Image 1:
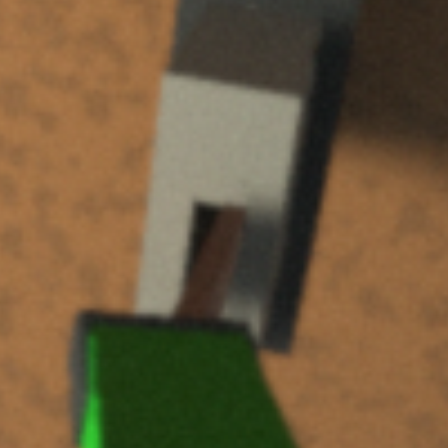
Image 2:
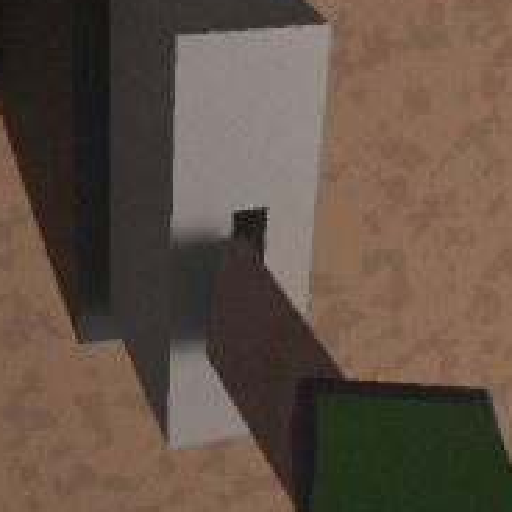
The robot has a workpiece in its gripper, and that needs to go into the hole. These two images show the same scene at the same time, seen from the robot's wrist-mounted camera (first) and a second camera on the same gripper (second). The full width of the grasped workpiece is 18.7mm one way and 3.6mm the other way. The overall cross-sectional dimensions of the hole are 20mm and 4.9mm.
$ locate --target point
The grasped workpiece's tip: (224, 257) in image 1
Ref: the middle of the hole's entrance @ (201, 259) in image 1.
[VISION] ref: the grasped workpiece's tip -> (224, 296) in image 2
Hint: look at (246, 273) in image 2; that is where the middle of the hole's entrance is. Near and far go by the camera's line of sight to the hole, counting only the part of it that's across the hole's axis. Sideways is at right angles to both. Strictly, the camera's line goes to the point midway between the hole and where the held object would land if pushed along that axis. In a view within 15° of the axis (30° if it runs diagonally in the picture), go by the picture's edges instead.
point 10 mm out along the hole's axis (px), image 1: (187, 294)
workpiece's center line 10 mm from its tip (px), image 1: (209, 292)
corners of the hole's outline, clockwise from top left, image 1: (193, 199), (225, 206), (208, 315), (178, 309)
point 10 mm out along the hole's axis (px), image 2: (272, 315)
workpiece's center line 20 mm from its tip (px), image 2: (281, 387)
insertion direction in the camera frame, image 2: [-0.38, -0.40, 0.84]
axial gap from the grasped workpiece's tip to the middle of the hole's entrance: 2 mm
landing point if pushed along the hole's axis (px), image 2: (220, 290)
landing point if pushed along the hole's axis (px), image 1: (226, 252)

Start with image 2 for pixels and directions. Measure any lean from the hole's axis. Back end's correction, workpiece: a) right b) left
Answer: b

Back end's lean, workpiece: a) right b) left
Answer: a

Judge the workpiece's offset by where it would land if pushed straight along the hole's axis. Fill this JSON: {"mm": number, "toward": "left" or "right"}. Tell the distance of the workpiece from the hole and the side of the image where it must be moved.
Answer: {"mm": 4, "toward": "right"}

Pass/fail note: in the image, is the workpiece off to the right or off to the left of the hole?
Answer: Off to the left
